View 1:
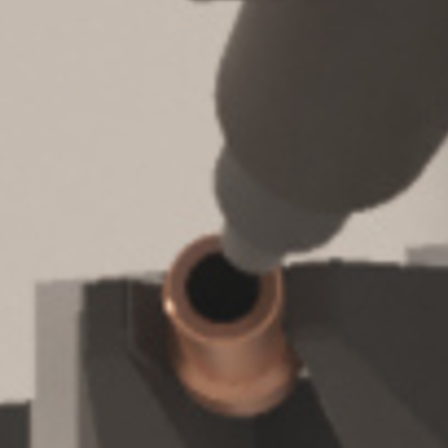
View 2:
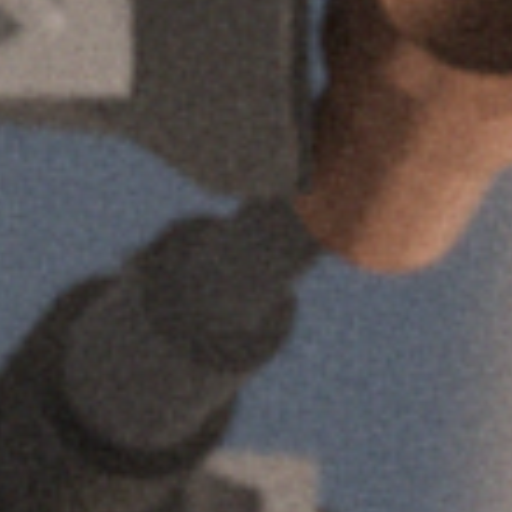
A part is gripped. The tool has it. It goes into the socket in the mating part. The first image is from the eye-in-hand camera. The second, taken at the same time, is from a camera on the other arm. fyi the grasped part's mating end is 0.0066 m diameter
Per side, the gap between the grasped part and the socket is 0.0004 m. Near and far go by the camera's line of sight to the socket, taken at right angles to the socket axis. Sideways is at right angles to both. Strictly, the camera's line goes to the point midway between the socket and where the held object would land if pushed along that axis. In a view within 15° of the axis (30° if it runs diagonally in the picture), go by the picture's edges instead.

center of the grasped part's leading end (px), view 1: (255, 240)
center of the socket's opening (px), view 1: (223, 287)
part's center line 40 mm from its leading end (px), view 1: (353, 59)
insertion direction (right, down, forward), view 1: [-0.03, 0.22, 0.98]
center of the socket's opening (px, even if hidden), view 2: (379, 188)
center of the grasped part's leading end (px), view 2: (299, 213)
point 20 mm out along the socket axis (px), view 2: (318, 314)
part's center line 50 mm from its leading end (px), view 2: (68, 443)
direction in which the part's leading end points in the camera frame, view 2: [0.42, -0.21, -0.88]
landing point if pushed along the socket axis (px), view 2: (322, 156)
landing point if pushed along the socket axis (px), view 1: (260, 267)
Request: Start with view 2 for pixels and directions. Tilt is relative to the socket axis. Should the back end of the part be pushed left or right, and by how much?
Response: Right, 13°
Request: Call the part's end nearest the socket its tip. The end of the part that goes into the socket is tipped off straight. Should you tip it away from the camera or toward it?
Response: toward
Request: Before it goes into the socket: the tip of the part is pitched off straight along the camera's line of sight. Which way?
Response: Away from the lens
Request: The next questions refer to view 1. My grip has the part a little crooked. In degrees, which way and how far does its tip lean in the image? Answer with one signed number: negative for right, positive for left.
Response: 13°
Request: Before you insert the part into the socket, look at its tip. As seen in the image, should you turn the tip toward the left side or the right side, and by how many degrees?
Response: The right side, 13 degrees
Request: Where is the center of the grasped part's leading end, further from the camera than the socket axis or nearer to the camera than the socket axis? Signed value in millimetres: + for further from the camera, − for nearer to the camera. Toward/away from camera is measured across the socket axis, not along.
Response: 1.1
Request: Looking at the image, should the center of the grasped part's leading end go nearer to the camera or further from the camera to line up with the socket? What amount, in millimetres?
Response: nearer, 1.1 mm
